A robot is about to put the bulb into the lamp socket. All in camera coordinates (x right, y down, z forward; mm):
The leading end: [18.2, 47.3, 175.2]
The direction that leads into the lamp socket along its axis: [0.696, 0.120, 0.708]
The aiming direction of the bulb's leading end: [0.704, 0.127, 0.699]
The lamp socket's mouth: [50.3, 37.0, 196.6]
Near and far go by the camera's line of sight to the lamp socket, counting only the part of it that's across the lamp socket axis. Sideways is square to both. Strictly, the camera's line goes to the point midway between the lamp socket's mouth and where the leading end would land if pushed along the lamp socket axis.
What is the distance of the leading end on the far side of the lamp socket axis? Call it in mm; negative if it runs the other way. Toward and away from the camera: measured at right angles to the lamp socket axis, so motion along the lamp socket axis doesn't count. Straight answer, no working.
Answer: +10.8

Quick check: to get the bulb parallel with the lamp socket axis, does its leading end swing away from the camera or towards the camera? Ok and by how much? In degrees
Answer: 1° away

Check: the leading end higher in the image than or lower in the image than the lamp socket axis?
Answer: lower

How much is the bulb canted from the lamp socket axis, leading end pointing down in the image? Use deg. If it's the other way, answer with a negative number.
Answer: +1
